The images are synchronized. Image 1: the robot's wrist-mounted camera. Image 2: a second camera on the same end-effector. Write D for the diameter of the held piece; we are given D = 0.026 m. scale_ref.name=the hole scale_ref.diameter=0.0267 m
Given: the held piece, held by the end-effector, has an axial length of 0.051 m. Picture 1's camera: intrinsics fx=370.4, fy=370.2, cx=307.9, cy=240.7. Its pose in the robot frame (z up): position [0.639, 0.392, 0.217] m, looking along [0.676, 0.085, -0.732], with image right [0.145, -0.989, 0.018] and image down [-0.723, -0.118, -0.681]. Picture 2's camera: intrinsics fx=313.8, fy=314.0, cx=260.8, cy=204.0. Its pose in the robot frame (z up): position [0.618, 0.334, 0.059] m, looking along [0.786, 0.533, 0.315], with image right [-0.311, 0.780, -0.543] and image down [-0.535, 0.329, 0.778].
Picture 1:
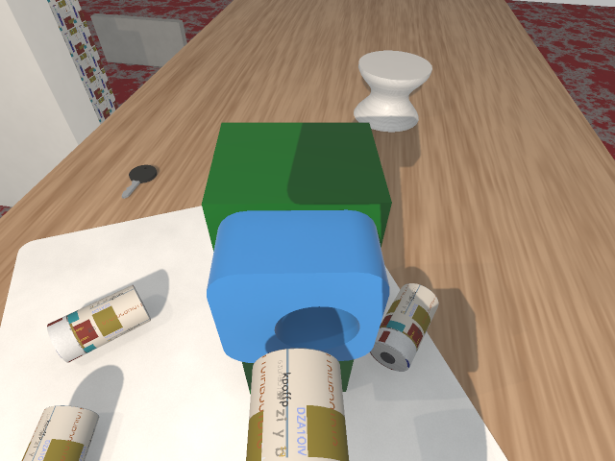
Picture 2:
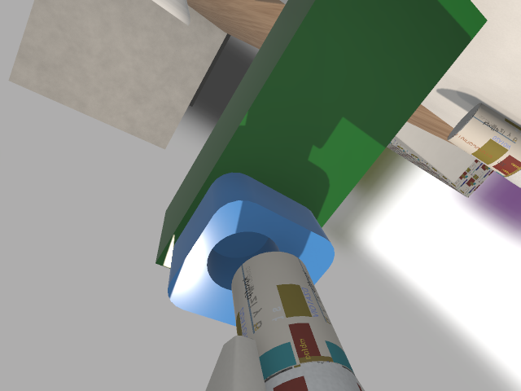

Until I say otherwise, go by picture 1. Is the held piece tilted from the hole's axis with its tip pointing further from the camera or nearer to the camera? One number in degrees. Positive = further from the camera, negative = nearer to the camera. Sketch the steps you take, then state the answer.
If it were straight, the held piece would be seen about 66° from end-on
It's seen about 66° from end-on
Its rear end leans 66 - 66 = 0°
Answer: 0

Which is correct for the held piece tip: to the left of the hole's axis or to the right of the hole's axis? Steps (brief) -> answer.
Tip at (296, 367), hole at (317, 330)
Gap along the axis ≈ 10.4 mm
Pushed straight in, it lands at (296, 335)
Its miss has a component of 21.3 px to the left
Scale that way ≈ 3.17 px/mm
Offset = 21.3 / 3.17 = 6.7 mm
Answer: Left

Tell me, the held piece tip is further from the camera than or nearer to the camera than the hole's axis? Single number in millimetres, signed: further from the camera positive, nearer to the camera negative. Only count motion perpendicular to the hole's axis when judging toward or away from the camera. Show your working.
Picture 1: tip at (296, 367), hole at (317, 330)
Picture 2: tip at (270, 282), hole at (244, 263)
Let g be the gap along the axis, d the offset away from picture 1's camera, and s the offset to the right in picture 1
s ≈ -6.7 mm
In picture 1 it looks 10.5 mm out along the axis: 0.87 g + 0.49 d + 0.02 s = 10.5
In picture 2 it looks 7.9 mm out along the axis: 0.63 g - 0.6 d - 0.49 s = 7.9
Solving: g = 10.4 mm, d = 3.2 mm
Answer: 3.2
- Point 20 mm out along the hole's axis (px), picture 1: (320, 395)
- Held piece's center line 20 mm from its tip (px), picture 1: (297, 441)
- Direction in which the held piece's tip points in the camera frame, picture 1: [-0.03, -0.73, 0.68]
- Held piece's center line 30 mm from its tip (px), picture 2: (293, 363)
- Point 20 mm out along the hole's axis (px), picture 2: (252, 304)
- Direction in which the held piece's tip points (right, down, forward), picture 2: [-0.17, -0.47, 0.87]
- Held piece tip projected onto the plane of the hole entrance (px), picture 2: (264, 262)

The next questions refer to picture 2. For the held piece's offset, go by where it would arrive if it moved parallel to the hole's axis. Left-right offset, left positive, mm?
-7.1 mm

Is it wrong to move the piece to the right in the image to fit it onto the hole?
Yes
